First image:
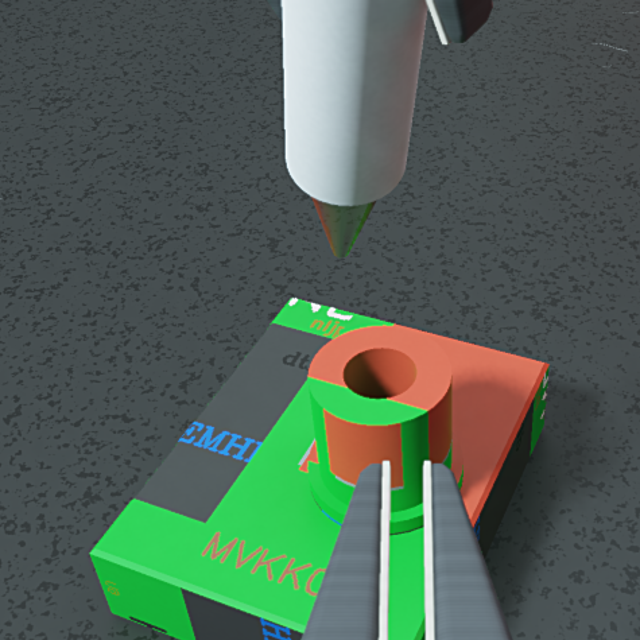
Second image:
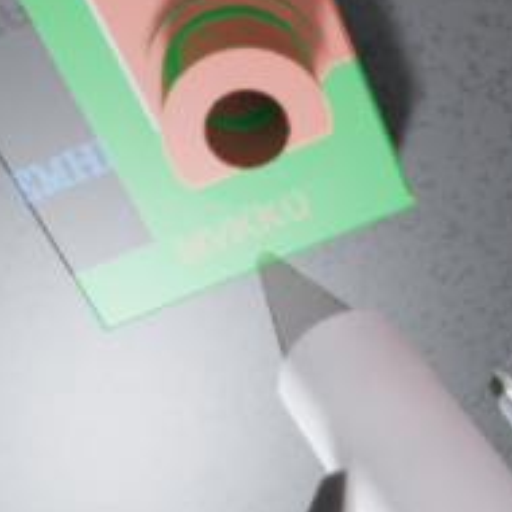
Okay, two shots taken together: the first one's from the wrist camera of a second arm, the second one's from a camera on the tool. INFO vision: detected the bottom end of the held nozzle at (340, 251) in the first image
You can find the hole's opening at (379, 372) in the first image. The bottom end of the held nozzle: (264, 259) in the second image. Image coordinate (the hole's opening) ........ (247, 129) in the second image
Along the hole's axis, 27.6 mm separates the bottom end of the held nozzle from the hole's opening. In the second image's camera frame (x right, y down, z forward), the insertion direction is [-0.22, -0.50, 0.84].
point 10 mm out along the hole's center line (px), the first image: (376, 326)
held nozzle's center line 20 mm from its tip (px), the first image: (346, 162)
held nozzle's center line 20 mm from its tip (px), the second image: (336, 358)
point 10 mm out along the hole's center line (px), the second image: (252, 158)
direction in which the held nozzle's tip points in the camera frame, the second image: [-0.50, -0.58, 0.64]
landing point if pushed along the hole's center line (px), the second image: (248, 168)
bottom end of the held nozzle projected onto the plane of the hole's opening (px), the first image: (353, 391)
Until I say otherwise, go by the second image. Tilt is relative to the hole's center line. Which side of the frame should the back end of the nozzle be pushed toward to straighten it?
Left
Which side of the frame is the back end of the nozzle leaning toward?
Right
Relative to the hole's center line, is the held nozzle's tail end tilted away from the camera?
yes
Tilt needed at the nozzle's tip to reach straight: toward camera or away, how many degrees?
Away, 12°
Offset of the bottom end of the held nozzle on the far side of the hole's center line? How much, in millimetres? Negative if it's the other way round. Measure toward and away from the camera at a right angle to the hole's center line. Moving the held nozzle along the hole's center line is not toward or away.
5.8
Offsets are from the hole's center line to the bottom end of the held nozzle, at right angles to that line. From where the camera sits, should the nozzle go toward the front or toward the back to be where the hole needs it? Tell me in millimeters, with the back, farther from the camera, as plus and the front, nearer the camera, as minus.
-5.8 mm
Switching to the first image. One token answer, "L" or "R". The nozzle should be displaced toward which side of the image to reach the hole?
R
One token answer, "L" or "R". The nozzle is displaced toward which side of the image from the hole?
L
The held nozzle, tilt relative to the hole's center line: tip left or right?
left
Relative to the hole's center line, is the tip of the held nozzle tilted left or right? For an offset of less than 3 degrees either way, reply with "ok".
left
